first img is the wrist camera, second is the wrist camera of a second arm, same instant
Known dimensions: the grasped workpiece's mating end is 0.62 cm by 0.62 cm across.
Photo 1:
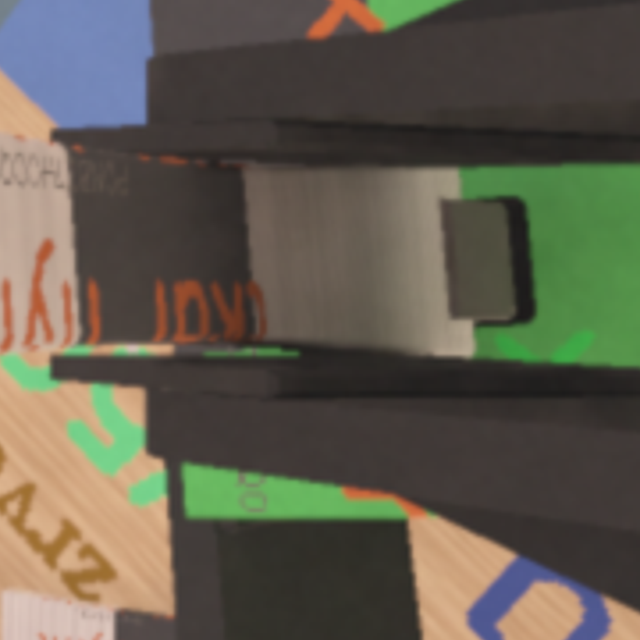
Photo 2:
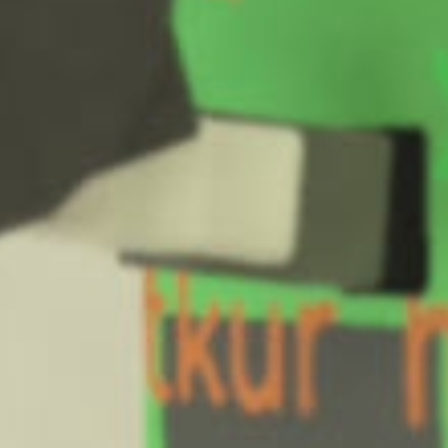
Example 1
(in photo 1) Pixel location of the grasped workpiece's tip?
[454, 264]
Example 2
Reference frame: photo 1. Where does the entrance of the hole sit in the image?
[469, 263]
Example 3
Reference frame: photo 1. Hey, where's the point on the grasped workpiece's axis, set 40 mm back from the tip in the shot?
[119, 250]
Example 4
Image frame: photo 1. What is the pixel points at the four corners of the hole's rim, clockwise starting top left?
[406, 207], [523, 197], [535, 322], [416, 328]
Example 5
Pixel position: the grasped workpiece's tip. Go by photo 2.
[344, 212]
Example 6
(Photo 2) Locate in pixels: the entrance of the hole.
[381, 211]
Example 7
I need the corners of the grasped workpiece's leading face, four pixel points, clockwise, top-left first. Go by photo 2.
[310, 137], [394, 133], [380, 290], [297, 287]
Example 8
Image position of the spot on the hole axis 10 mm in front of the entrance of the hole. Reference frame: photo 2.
[162, 212]
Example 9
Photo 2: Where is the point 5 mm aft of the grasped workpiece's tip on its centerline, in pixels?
[236, 198]
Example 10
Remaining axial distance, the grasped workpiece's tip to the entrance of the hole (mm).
1.7 mm
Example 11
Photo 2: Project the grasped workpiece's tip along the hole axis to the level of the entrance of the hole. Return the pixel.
[382, 212]
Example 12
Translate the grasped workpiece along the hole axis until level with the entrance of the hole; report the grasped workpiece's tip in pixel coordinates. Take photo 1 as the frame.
[469, 264]
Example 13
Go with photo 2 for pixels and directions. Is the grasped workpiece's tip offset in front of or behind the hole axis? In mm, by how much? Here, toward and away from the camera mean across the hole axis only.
in front, 0.1 mm
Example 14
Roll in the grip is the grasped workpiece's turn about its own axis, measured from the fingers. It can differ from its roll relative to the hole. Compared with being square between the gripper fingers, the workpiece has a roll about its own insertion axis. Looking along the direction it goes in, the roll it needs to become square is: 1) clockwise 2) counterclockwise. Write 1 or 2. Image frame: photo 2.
1
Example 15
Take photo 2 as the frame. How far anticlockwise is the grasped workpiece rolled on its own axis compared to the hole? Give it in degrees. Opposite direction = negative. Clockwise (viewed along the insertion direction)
0
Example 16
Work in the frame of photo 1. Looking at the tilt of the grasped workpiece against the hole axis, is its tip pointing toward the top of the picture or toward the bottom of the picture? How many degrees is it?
0°
